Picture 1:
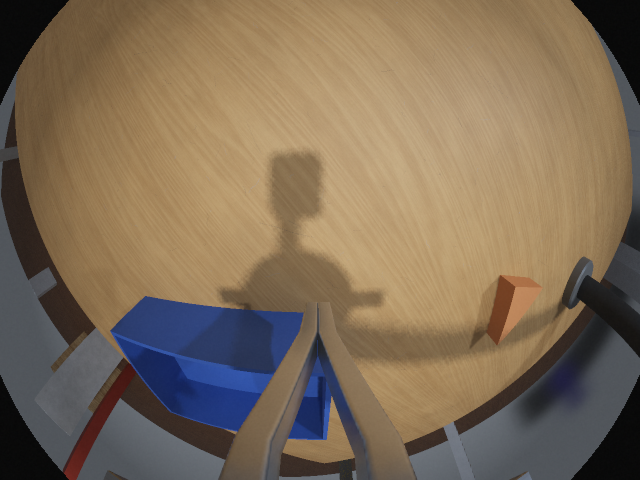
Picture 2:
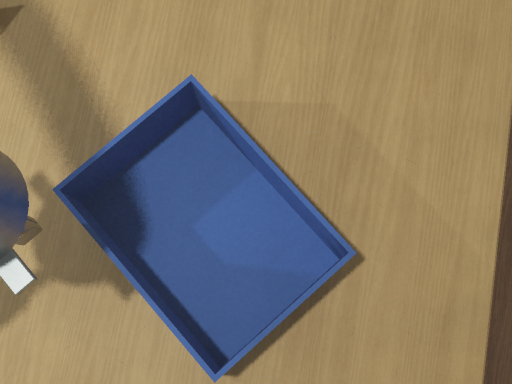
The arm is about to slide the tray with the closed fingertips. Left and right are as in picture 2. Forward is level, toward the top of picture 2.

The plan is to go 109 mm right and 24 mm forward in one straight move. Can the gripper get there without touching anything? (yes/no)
no
